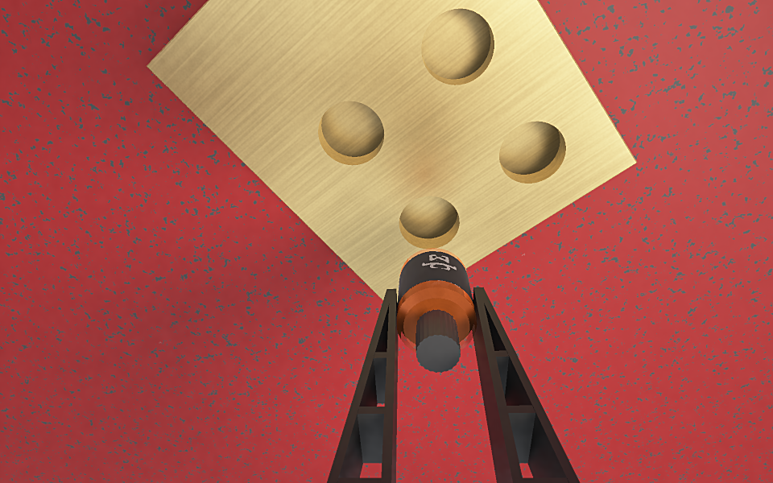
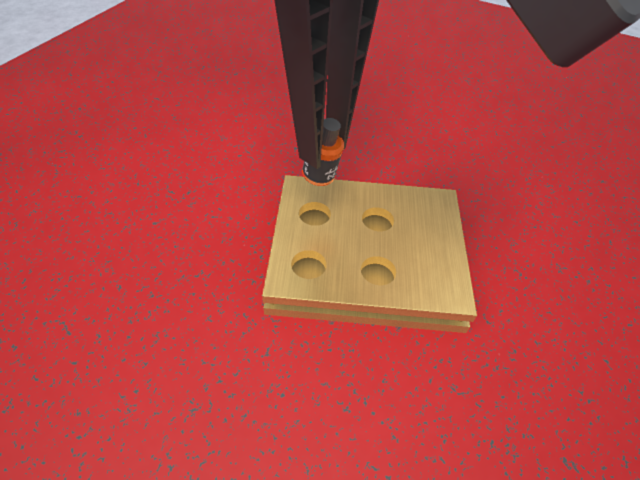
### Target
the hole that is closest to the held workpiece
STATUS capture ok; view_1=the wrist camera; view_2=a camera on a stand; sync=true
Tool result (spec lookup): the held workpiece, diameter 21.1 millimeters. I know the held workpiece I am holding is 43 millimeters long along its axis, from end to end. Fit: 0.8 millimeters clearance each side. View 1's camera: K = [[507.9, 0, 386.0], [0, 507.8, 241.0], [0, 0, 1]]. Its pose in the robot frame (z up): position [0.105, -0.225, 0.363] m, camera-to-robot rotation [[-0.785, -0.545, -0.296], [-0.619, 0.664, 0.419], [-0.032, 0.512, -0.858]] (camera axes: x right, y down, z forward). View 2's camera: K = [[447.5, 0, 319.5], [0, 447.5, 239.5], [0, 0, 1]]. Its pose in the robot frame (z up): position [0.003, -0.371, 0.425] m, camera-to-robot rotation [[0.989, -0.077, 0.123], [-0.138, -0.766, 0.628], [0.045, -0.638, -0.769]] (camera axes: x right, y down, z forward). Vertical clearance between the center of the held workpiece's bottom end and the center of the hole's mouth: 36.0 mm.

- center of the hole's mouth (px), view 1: (429, 223)
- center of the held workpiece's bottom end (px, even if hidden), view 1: (433, 276)
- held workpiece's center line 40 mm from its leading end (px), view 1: (437, 347)
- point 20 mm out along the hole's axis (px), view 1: (431, 251)
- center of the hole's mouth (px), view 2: (314, 213)
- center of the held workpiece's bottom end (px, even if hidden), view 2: (317, 175)
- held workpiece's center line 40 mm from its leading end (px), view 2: (330, 128)
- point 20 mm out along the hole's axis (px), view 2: (315, 193)
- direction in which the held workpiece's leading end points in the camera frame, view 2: [-0.18, 0.55, 0.81]
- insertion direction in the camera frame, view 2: [-0.05, 0.64, 0.77]
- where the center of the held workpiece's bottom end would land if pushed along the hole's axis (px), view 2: (315, 213)
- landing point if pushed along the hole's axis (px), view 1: (428, 221)

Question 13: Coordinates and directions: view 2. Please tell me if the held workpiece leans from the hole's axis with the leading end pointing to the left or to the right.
left

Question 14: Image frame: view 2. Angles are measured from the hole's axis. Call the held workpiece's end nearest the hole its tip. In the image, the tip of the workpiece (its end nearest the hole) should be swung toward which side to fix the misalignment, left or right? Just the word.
right

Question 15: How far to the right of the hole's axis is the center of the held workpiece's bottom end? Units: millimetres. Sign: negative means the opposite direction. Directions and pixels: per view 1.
-0.1

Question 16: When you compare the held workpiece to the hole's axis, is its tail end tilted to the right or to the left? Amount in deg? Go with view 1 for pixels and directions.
left, 0.4°

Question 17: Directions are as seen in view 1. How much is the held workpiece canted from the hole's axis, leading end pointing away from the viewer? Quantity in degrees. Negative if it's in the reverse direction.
9.6

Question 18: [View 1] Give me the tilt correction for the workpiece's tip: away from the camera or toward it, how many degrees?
Toward the camera, 9.6°
